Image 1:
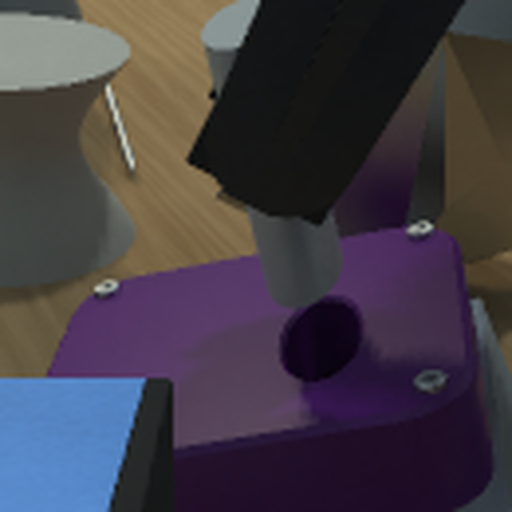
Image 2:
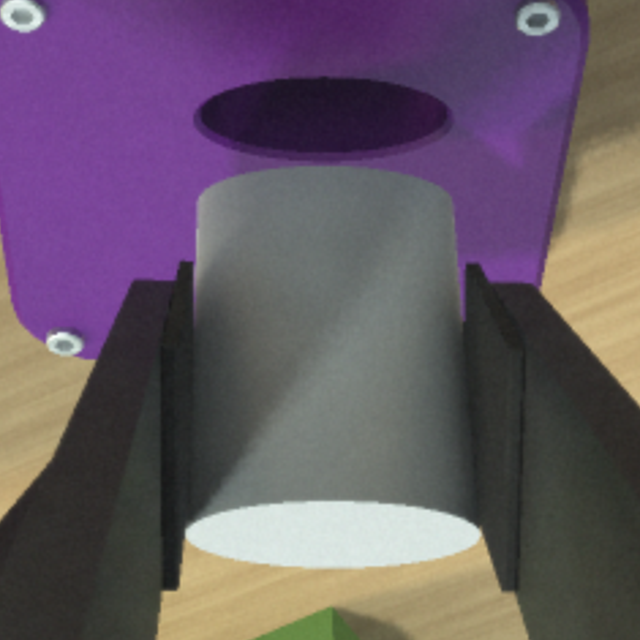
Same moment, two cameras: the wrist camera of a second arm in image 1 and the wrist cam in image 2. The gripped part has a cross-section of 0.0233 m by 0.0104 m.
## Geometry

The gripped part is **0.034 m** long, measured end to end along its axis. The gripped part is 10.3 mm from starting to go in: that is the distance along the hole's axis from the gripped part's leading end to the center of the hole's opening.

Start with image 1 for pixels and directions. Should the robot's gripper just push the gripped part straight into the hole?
Yes. It's lined up and straight, so slide it straight in.

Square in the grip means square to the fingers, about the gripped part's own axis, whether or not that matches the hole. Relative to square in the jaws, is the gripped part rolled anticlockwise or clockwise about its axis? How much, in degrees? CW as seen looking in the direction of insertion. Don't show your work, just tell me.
0°
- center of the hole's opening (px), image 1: (321, 335)
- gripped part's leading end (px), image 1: (304, 268)
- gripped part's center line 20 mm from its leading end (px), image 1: (270, 128)
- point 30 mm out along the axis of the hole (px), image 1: (270, 130)
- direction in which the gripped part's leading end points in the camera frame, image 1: [0.23, 0.88, 0.41]
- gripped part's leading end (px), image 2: (325, 203)
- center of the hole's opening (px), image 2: (323, 120)
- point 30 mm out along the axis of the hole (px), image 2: (329, 382)
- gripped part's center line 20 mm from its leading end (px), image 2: (329, 385)
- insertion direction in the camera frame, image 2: [0.00, -0.75, 0.66]
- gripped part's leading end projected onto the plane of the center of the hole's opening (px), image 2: (323, 120)
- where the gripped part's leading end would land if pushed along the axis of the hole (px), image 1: (321, 335)
